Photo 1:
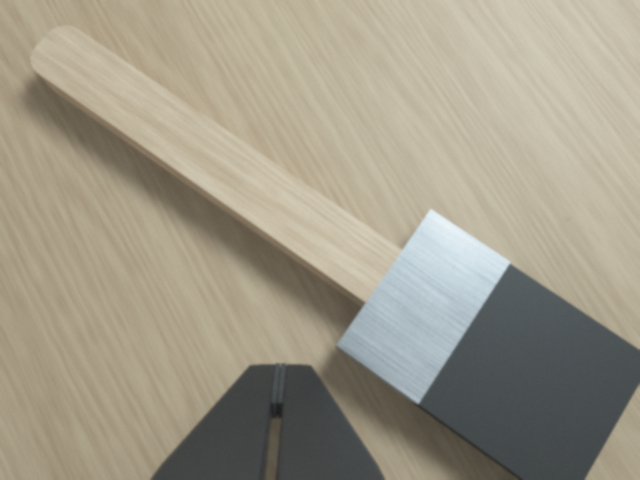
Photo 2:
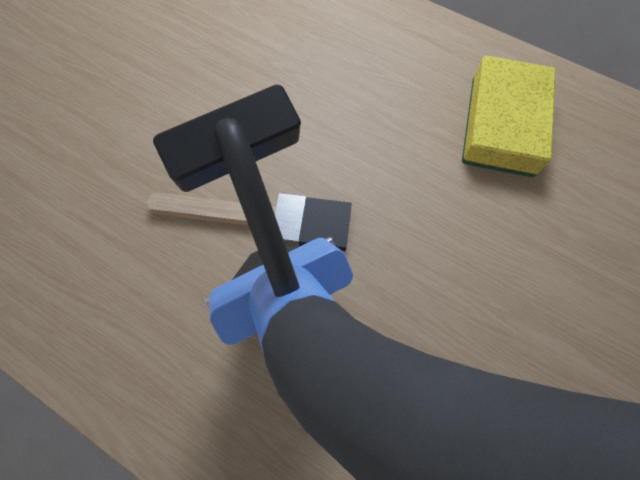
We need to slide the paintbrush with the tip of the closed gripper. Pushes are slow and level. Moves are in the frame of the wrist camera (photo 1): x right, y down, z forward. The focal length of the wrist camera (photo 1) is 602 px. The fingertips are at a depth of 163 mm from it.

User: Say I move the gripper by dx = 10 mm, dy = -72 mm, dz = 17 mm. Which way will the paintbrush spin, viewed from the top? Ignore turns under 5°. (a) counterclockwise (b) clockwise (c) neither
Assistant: b

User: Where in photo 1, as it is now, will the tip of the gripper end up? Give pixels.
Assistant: (316, 117)
